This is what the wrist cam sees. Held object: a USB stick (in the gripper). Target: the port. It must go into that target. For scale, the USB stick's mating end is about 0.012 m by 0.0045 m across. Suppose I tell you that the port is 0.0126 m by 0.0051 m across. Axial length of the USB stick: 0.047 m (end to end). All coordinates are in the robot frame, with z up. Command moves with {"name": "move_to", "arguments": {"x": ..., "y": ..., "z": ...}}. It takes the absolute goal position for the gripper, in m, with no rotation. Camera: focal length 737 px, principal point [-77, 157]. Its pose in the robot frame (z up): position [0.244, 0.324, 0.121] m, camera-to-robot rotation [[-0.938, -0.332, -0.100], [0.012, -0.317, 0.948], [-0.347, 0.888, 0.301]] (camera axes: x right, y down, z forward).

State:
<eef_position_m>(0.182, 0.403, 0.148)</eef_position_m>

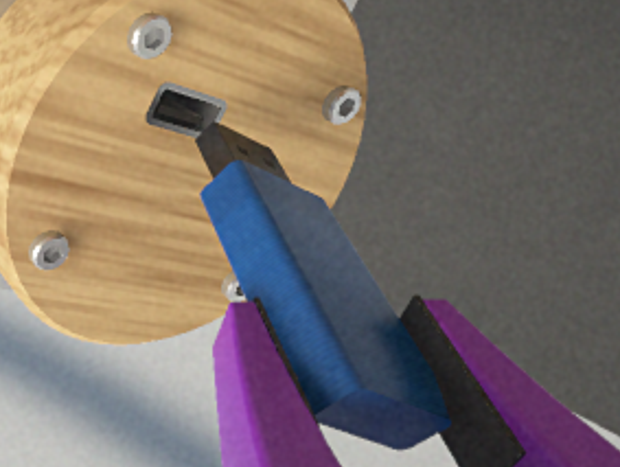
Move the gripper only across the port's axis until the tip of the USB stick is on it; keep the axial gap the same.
{"name": "move_to", "arguments": {"x": 0.187, "y": 0.401, "z": 0.146}}
